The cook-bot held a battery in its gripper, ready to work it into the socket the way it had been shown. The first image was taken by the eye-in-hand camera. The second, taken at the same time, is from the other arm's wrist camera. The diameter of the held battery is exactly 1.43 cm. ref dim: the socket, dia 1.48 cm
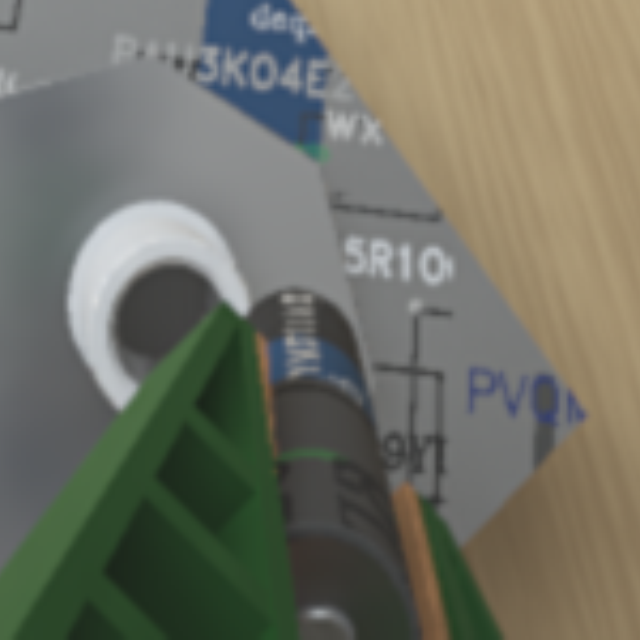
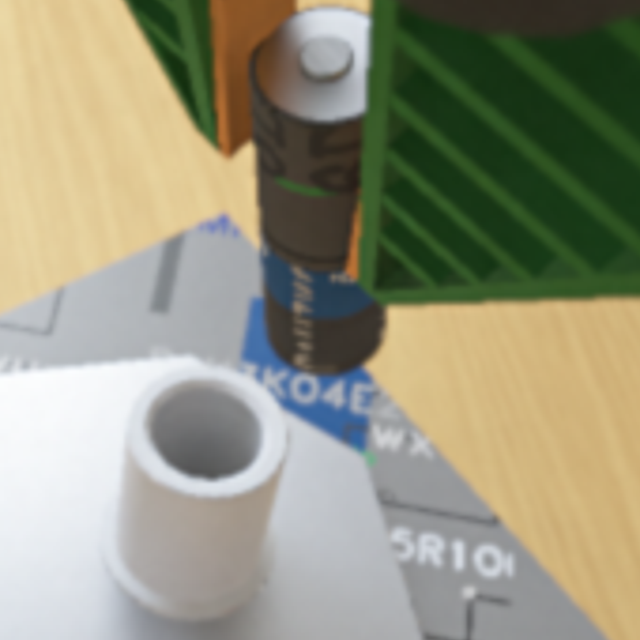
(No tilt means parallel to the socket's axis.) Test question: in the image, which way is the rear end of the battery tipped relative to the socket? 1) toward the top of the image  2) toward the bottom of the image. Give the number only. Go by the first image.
2

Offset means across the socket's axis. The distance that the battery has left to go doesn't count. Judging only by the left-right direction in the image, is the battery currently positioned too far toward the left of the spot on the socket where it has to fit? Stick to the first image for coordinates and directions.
No

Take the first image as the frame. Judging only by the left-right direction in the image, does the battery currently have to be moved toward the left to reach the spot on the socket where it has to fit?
Yes

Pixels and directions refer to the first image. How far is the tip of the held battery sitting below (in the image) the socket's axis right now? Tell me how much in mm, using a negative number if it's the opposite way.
-0.6

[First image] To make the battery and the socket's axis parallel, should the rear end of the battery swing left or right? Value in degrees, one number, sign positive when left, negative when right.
-9

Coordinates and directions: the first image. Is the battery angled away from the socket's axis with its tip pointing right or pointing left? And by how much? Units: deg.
Right, 9 deg

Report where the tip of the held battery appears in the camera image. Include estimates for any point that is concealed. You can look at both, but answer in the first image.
(295, 358)

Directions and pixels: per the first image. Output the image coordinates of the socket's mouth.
(172, 330)

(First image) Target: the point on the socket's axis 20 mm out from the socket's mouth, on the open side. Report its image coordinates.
(189, 363)

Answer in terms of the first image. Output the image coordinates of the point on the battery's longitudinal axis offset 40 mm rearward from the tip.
(313, 561)

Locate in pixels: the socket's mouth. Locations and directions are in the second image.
(207, 429)

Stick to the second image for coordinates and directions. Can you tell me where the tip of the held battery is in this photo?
(325, 325)

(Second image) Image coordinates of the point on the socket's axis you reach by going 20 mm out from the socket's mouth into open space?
(225, 334)

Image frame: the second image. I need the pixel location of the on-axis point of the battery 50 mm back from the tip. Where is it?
(326, 63)

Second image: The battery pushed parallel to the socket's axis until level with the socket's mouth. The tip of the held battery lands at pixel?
(297, 433)

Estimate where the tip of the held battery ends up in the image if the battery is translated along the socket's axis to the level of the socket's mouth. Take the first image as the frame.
(262, 322)

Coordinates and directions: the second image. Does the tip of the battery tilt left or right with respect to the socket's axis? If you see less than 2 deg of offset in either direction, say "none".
Right

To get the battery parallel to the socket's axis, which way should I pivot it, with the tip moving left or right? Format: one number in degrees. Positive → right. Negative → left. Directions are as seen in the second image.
-7
